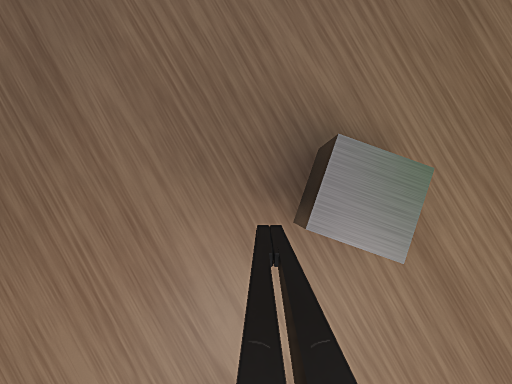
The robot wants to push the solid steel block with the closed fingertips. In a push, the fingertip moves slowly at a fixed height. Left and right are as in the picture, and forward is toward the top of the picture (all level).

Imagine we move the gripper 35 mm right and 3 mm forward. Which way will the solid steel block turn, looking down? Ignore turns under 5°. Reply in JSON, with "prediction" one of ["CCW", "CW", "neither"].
{"prediction": "CCW"}
